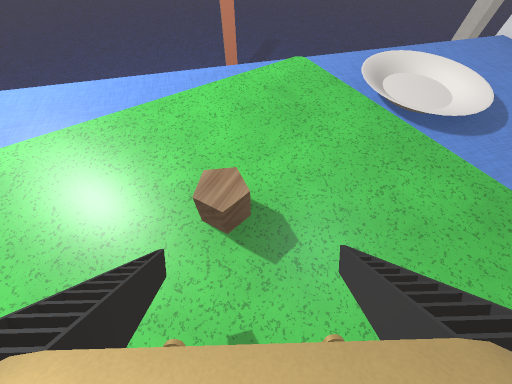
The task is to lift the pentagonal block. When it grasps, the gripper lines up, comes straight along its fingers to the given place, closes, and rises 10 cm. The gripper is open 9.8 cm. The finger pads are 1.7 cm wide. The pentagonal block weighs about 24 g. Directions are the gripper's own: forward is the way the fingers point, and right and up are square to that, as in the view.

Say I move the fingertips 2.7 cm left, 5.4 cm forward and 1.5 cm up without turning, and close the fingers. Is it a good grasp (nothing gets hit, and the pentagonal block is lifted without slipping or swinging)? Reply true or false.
true
